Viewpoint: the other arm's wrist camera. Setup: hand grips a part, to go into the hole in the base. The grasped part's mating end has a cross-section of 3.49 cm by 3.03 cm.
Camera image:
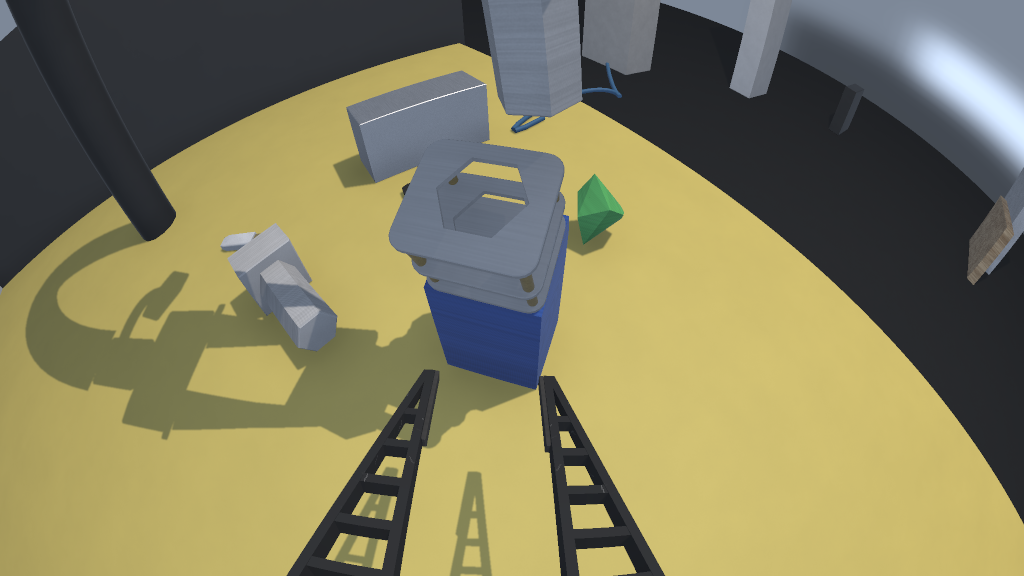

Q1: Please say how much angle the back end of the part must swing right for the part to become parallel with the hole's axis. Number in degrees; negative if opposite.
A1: -3

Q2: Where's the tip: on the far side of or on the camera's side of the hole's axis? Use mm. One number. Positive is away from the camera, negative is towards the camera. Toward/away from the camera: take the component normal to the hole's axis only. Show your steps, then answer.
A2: Tip at (539, 99), hole at (480, 195)
Gap along the axis ≈ 11.3 mm
Pushed straight in, it lands at (541, 117)
Its miss has a component of 63.4 px away from the camera
Scale that way ≈ 1.94 px/mm
Offset = 63.4 / 1.94 = 32.7 mm
=> 32.7

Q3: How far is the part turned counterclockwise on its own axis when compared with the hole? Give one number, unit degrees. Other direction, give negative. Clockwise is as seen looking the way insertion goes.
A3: 1

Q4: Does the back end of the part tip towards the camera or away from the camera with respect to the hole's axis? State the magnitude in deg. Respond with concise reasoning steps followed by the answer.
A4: Tip at (539, 99)
30 mm back along its center line: (531, 29)
If it were straight, that would be at (532, 41)
The difference has a component of 14.6 px away from the camera
At about 1.59 px/mm, that's 14.6 / 1.59 = 9.2 mm
Its back end leans asin(9.2 / 30) = 18° that way, so its tip points towards the camera
=> Away, 18°

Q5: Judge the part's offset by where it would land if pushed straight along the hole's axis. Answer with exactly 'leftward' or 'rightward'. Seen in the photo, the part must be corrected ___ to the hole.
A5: leftward

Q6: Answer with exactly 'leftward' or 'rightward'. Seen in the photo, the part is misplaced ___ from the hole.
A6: rightward
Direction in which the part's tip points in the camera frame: [0.12, 0.59, 0.79]
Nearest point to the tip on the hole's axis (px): (474, 178)
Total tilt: 18°
